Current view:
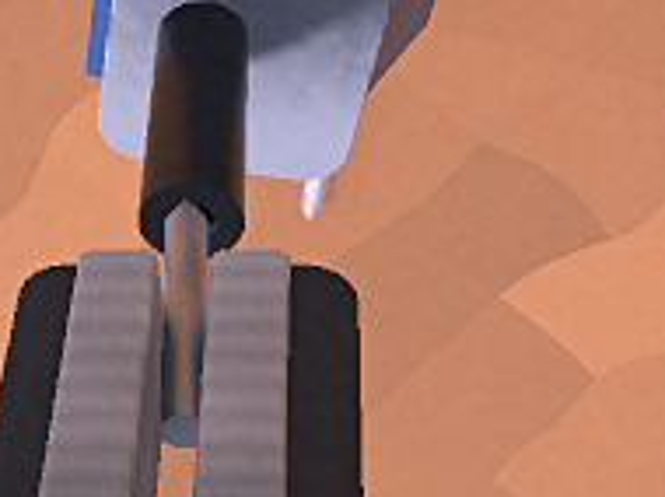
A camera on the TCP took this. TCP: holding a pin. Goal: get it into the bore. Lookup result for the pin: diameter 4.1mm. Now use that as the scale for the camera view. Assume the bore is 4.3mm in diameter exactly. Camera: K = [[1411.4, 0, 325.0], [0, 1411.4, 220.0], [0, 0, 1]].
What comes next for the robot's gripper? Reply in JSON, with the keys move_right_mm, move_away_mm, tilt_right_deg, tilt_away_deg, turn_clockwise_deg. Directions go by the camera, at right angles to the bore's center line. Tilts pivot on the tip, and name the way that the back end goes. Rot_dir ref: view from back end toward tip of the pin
{"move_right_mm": 0.6, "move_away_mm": 3.8, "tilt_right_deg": -2, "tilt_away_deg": 4, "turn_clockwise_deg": 0}
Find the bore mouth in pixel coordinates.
(191, 223)
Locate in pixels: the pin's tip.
(186, 208)
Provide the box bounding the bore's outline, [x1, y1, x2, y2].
[169, 207, 212, 238]
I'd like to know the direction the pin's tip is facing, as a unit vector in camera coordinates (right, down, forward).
[-0.07, -0.63, 0.77]
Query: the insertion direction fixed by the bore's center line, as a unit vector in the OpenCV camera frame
[-0.03, -0.68, 0.73]
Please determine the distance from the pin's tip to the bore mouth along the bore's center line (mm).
2 mm
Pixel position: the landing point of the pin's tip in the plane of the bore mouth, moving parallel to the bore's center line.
(187, 195)
